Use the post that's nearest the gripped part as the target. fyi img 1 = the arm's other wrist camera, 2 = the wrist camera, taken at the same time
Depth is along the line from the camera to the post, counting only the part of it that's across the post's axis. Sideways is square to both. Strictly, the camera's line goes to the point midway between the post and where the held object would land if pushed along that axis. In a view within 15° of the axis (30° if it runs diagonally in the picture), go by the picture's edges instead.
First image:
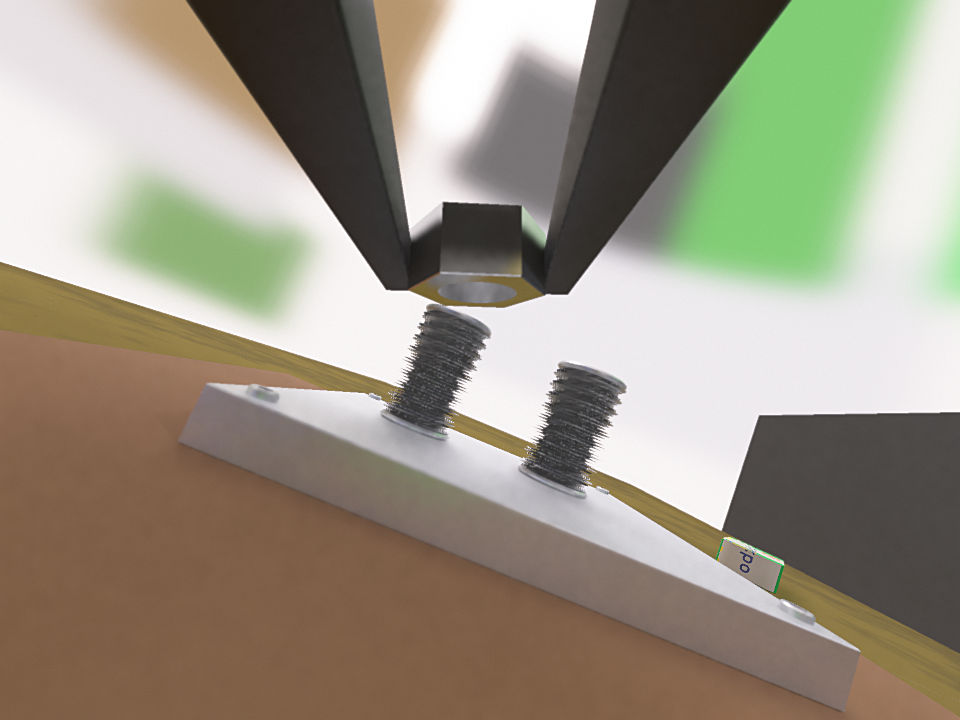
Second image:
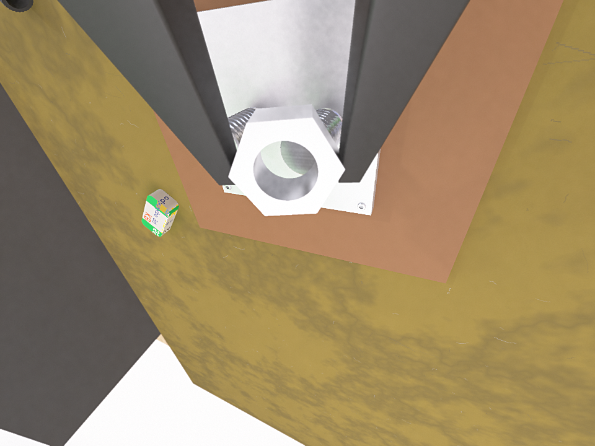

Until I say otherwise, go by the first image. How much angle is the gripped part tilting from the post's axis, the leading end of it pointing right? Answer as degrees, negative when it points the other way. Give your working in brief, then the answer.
Leading end at (477, 293)
10 mm back along its center line: (478, 257)
If it were straight, that would be at (491, 260)
The difference has a component of 13.4 px left
At about 3.73 px/mm, that's 13.4 / 3.73 = 3.6 mm
Its back end leans asin(3.6 / 10) = 21° that way, so its leading end points right
So: +21

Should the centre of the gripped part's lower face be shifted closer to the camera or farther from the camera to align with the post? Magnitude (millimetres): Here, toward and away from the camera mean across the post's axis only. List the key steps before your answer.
The first image: leading end at (477, 293), post at (459, 318)
The second image: leading end at (288, 152), post at (301, 153)
Let g be the gap along the axis, d the offset away from the first image's camera, and s the offset to the right in the first image
s ≈ 1.7 mm
In the first image it looks 7.9 mm out along the axis: 0.98 g - 0.19 d = 7.9
In the second image it looks -3.5 mm across the axis (right is positive): 0.76 d - 0.65 s = -3.5
Solving: g = 7.5 mm, d = -3.2 mm
So: Farther, 3.2 mm
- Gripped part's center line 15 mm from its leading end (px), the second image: (286, 170)
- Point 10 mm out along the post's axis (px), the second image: (291, 163)
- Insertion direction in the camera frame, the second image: [0.39, -0.58, 0.72]
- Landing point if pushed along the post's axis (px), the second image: (296, 145)
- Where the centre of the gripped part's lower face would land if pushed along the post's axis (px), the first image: (466, 318)

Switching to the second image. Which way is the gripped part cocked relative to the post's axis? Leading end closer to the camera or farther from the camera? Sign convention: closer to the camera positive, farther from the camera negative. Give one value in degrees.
-16

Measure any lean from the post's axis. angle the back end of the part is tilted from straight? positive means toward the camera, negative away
+16°
